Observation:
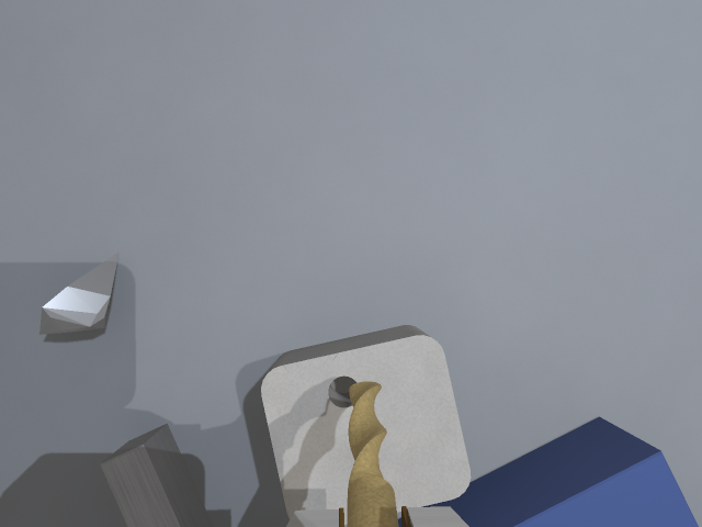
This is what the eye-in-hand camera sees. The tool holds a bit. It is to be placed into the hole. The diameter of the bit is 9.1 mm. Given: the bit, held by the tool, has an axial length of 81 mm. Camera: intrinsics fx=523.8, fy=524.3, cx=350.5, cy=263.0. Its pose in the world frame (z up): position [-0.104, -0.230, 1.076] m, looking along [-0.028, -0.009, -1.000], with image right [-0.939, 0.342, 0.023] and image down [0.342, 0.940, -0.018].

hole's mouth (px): (344, 392)
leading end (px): (365, 388)
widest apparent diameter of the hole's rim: 32 px
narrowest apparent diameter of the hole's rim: 31 px
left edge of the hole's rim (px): (328, 392)
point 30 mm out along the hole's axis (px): (345, 418)
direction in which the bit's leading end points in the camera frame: [0.00, -0.23, 0.97]
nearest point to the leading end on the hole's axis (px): (344, 408)
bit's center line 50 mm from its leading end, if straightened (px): (379, 449)
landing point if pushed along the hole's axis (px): (362, 374)
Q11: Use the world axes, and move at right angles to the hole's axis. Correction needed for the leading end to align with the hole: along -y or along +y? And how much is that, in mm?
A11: +y, 3.2 mm
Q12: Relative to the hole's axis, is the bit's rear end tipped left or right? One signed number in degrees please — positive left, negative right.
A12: 1
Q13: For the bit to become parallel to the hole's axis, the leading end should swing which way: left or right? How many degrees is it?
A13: left, 1°
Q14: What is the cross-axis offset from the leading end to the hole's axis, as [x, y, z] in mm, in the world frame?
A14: [7.2, 3.2, 0.0]
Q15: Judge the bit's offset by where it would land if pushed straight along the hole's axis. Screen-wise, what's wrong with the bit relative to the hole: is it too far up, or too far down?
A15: It's too far up on the screen.
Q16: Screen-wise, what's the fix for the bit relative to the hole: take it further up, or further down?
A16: Take it further down on the screen.
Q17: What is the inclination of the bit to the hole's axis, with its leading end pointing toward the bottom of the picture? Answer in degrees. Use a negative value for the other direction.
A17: -14
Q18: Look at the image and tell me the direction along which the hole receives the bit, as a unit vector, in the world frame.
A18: [0.00, 0.00, -1.00]
